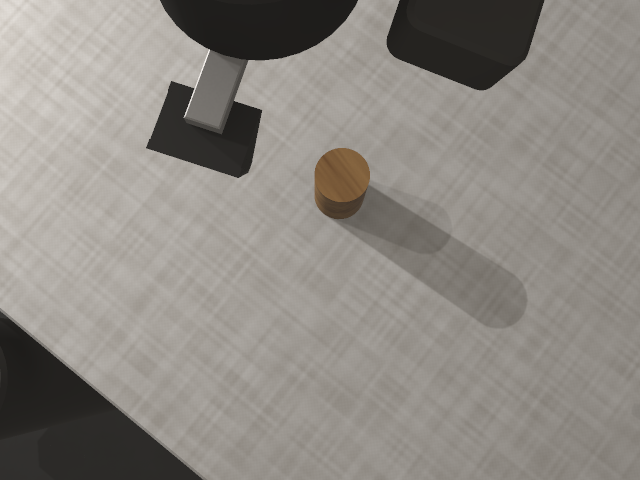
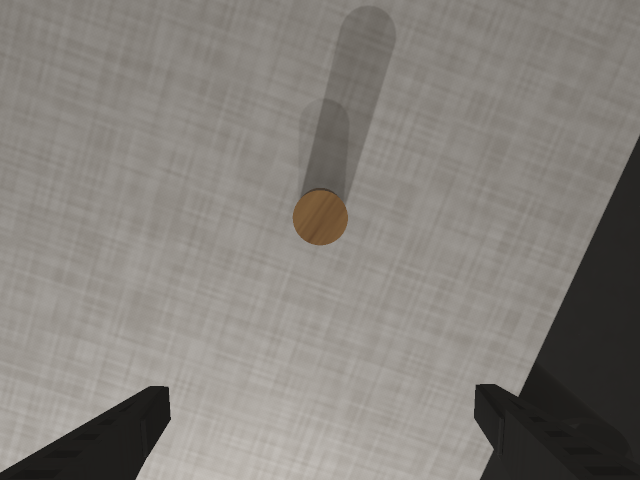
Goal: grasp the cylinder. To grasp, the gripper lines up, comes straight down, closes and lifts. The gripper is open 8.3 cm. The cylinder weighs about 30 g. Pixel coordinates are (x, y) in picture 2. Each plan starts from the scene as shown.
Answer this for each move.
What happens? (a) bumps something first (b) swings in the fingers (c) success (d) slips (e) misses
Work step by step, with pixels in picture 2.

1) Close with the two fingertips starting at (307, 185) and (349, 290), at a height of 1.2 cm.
Way in: clear.
The fingers overlap it by 4.4 cm from their tips.
Width at the pads: 3.3 cm
Once gripped, the pads press on it head-on.
Weight: about 30 g
Center of mass: (320, 213), 0.2 cm horizontally from the middle of where it's gripped
The pads can hold that.
Answer: c

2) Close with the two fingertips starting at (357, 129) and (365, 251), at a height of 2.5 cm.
Way in: clear.
Between the pads: nothing. They close 0.7 cm to the side of it.
Answer: e

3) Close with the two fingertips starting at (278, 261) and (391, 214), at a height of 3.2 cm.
Way in: clear.
The fingers overlap it by 2.4 cm from their tips.
They meet a corner or a slope.
That's too steep for friction to hold.
Answer: d
